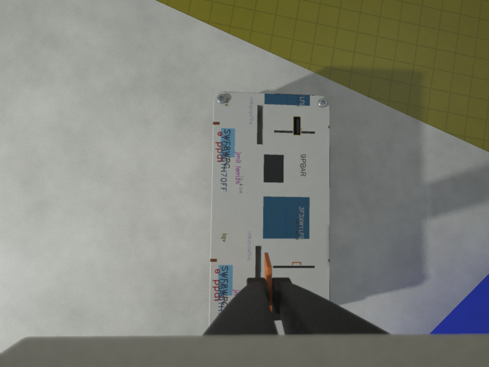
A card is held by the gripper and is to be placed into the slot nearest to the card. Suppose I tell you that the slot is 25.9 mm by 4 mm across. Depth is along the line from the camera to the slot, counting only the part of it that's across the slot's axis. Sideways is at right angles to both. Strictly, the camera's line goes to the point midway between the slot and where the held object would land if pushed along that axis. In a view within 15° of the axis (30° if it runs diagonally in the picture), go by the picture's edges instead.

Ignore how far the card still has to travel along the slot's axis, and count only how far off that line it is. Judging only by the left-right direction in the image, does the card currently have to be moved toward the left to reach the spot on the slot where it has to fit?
Yes
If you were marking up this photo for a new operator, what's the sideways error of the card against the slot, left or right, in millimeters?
Right, 2 mm
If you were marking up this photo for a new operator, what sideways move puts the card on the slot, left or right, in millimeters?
Left, 2 mm
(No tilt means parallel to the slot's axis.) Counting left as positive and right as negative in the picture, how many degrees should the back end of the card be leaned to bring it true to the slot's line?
-5°
